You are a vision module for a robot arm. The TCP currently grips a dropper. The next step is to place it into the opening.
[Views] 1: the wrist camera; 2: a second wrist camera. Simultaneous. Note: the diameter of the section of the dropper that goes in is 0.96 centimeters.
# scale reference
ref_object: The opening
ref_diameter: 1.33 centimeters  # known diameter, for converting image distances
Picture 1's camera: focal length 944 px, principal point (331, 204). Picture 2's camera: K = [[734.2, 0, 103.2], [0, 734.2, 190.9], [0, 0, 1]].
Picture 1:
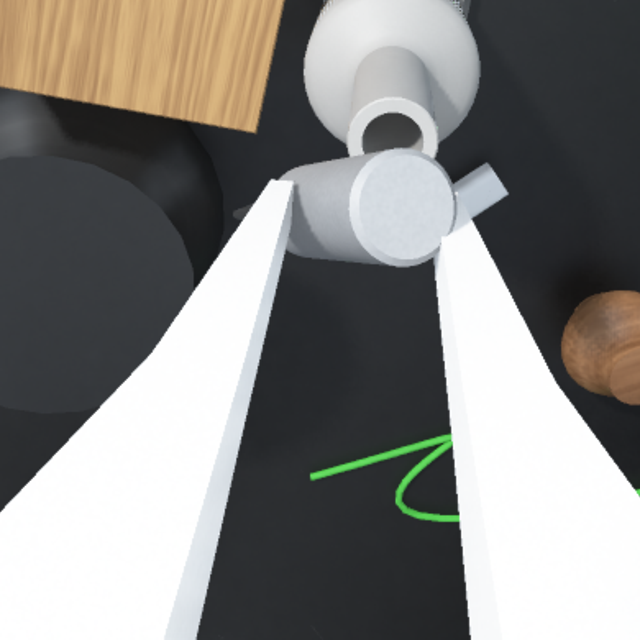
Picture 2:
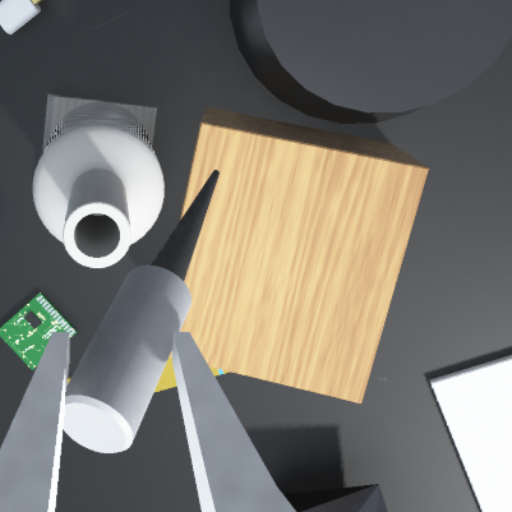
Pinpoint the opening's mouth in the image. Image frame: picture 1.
(392, 142)
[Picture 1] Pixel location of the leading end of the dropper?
(236, 214)
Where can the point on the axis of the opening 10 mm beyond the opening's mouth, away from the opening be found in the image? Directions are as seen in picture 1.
(392, 157)
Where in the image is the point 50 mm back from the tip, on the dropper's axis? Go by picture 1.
(311, 211)
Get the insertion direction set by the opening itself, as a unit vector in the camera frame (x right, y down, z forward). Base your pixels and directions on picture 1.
[0.05, -0.37, 0.93]
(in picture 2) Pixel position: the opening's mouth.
(97, 235)
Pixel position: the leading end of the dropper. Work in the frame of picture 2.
(216, 172)
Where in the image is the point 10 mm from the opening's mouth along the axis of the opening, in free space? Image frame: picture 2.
(96, 245)
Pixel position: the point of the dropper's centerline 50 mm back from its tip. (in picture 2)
(158, 292)
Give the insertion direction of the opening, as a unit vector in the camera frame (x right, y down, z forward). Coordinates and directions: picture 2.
[0.00, -0.22, 0.98]
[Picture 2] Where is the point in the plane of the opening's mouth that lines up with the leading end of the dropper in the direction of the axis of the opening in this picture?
(215, 171)
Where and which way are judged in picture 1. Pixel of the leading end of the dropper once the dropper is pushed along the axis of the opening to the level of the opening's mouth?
(237, 211)
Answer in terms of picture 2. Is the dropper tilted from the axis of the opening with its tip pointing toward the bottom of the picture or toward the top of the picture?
Up
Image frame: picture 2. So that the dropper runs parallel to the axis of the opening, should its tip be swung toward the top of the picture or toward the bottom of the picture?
Down
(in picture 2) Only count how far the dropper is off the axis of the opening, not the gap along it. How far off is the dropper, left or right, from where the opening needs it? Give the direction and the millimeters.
33.2 mm right
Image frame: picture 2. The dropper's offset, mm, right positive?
33.2 mm
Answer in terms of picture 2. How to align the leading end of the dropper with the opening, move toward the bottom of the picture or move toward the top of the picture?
Down
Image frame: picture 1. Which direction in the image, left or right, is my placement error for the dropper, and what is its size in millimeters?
Left, 30.1 mm
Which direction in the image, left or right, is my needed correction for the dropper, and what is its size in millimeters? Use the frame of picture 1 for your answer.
Right, 30.1 mm
